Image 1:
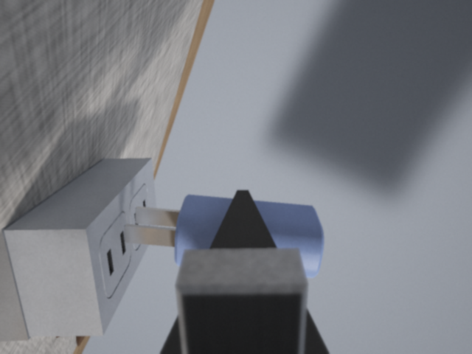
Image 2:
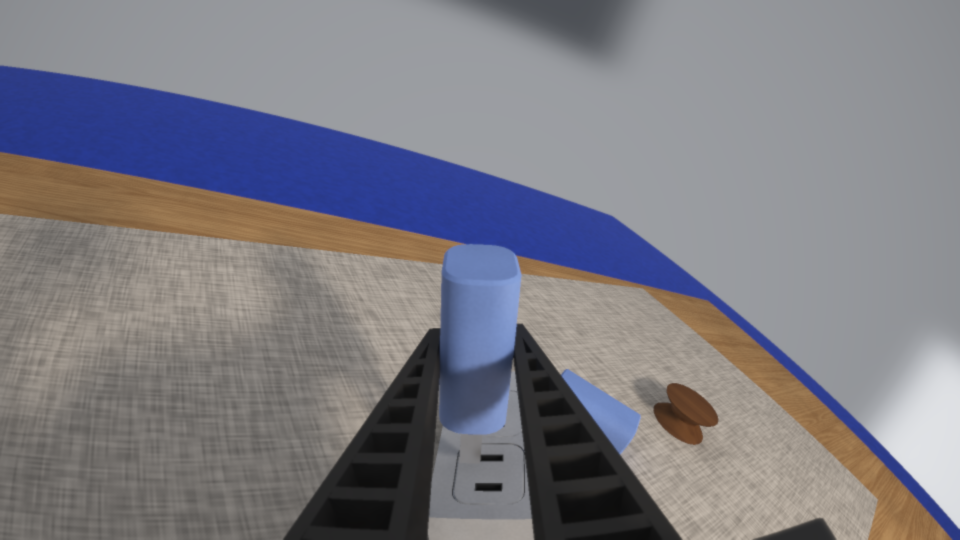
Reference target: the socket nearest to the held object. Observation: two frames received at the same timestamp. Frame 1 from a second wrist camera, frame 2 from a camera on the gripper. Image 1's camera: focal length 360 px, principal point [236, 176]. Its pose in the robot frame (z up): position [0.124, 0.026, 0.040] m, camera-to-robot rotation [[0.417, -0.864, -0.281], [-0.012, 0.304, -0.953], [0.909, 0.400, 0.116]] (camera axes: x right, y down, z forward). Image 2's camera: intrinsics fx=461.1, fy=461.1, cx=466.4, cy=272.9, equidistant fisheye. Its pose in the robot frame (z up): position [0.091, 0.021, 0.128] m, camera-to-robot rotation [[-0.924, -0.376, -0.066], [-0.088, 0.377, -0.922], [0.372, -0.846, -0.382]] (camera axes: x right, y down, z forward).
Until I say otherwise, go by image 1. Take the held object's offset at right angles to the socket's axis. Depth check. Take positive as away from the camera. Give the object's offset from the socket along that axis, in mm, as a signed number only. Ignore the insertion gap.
+4
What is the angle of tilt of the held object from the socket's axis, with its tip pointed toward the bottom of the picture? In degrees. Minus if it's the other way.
-6
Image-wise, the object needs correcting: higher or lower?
Lower
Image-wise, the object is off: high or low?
High
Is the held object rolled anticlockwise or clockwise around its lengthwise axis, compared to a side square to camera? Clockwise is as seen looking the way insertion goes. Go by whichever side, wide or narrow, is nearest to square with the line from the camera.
Anticlockwise
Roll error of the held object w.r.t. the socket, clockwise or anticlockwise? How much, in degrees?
4° anticlockwise
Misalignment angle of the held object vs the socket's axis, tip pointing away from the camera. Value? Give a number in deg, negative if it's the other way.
-3
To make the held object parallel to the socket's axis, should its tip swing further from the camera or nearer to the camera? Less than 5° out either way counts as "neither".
neither
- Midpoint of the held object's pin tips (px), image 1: [130, 223]
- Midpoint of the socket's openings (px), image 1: [117, 252]
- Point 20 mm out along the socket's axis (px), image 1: [177, 251]
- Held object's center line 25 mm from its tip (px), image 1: [202, 230]
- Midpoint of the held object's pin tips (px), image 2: [469, 448]
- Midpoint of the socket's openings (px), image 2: [489, 472]
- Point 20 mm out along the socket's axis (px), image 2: [486, 424]
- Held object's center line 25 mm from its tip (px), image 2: [473, 387]
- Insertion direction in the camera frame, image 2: [0.07, 0.93, 0.37]
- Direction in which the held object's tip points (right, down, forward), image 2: [-0.04, 0.92, 0.39]
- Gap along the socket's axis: 3 mm
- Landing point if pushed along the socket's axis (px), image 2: [470, 454]
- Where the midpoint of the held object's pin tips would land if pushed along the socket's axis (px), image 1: [122, 223]
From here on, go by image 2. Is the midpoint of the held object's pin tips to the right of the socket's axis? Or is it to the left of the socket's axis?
Left
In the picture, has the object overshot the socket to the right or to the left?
It has overshot to the left.
